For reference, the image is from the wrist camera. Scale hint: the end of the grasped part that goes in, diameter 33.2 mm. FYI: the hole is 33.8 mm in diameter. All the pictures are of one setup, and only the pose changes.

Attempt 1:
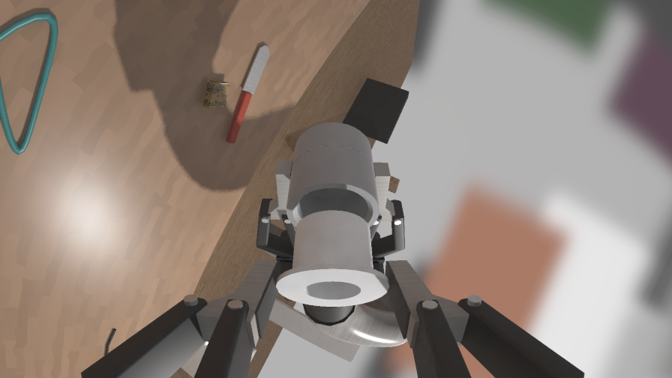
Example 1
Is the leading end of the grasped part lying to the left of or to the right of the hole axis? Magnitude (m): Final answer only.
0.0000 m
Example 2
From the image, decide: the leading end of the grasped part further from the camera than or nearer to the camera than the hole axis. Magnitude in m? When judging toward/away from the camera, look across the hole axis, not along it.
0.0000 m
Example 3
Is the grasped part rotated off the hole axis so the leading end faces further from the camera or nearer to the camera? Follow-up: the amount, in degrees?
0°

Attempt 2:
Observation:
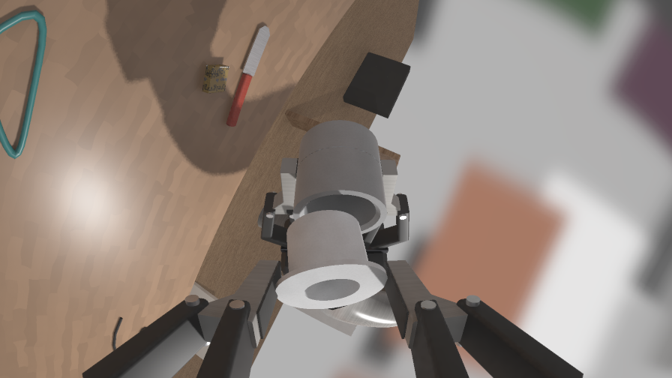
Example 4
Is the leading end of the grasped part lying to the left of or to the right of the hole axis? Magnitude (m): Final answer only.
left, 0.0075 m
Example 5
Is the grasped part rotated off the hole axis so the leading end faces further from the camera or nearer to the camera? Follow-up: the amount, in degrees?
further, 8°

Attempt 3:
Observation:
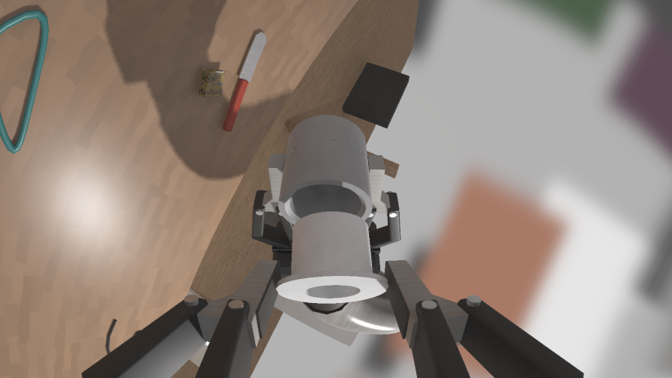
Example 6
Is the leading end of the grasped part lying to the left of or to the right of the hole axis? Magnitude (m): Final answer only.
right, 0.0025 m
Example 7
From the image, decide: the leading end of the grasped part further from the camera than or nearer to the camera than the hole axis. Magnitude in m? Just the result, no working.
0.0000 m
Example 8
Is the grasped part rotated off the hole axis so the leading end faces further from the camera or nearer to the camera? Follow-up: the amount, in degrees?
nearer, 2°

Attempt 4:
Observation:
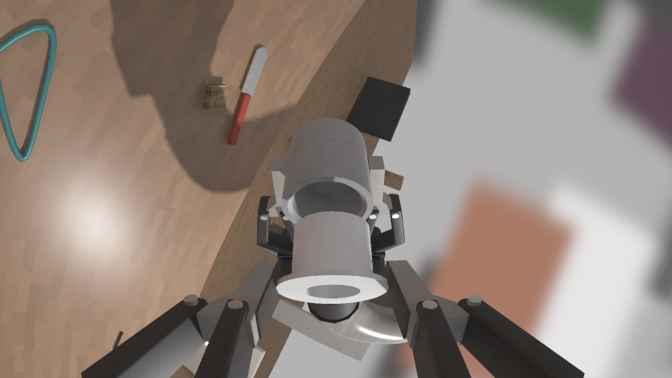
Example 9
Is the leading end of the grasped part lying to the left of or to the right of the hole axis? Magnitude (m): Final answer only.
right, 0.0020 m
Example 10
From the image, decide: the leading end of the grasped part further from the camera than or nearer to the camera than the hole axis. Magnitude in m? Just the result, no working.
nearer, 0.0008 m
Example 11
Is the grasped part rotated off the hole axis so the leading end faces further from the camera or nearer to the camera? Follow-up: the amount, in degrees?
nearer, 5°

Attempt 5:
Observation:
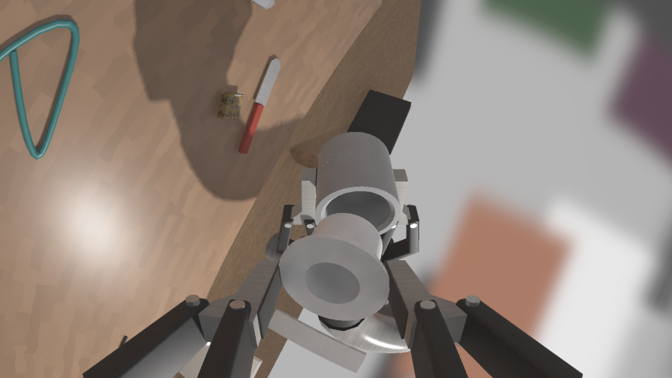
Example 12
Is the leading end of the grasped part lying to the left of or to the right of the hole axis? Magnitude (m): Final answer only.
left, 0.0061 m
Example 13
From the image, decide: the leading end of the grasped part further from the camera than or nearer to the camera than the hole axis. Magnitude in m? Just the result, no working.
nearer, 0.0006 m
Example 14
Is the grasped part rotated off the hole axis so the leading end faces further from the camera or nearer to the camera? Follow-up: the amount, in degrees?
further, 23°

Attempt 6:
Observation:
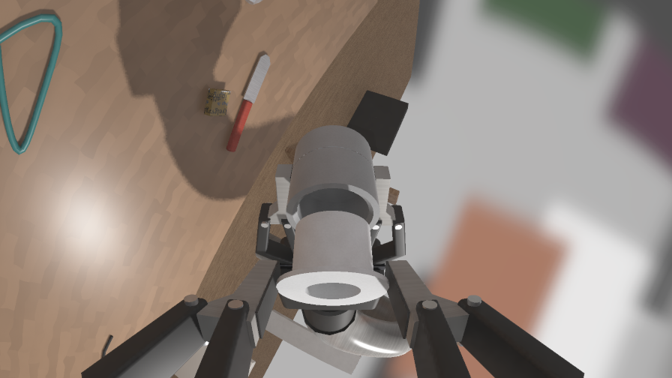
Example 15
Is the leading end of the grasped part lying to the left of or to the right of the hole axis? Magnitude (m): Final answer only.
left, 0.0001 m
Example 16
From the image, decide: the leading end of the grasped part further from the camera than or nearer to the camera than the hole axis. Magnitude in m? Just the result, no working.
further, 0.0002 m
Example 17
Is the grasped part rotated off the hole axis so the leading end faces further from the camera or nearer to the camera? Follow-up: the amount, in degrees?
nearer, 5°

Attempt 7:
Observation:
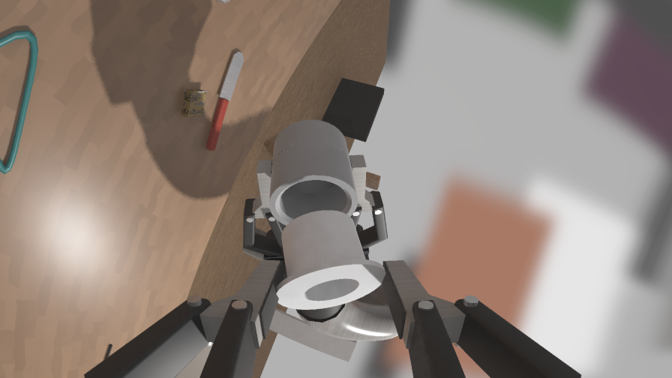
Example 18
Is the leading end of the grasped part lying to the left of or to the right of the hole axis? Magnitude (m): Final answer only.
right, 0.0012 m
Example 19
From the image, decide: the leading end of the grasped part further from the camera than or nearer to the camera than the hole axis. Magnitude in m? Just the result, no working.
nearer, 0.0021 m
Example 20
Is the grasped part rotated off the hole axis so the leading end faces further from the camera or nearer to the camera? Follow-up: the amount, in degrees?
0°

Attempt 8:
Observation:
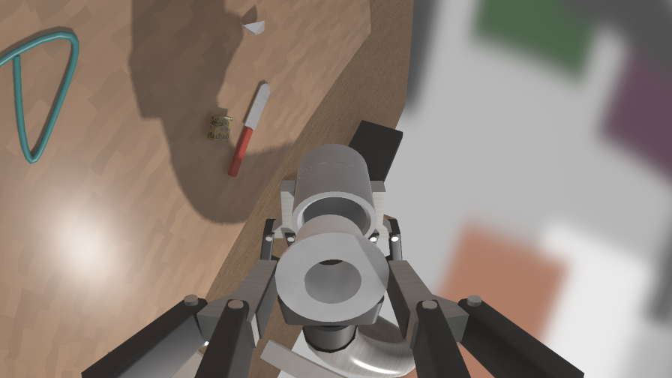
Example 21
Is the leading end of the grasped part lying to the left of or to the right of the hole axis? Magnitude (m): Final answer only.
left, 0.0026 m
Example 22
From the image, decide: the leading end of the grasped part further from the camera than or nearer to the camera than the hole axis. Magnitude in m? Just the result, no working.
0.0000 m
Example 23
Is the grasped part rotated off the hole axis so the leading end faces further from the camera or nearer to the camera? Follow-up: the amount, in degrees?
further, 21°
